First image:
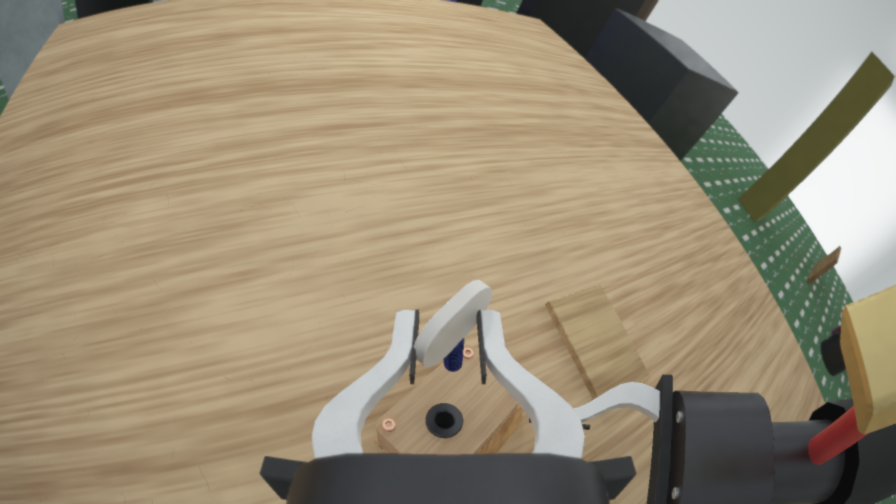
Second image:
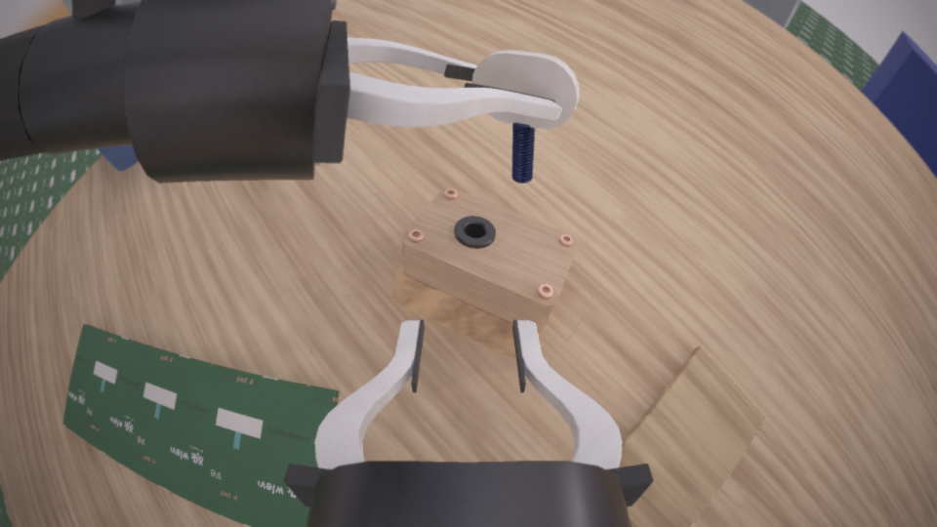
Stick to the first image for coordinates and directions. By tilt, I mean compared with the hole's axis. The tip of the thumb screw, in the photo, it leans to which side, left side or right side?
right

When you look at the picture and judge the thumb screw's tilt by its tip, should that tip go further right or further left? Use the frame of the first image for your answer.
The tip should go further left.

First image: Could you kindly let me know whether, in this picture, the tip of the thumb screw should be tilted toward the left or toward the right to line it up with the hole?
The tip should be tilted toward the left.

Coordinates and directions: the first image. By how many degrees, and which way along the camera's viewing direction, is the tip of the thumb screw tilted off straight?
9° away from the camera

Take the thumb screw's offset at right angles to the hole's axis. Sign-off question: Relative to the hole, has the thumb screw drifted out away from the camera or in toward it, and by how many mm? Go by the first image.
Out away from the camera, 14.7 mm

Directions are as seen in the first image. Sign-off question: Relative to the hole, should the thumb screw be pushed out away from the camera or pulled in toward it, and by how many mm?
In toward the camera, 14.7 mm

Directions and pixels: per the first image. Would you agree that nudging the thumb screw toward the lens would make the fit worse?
No
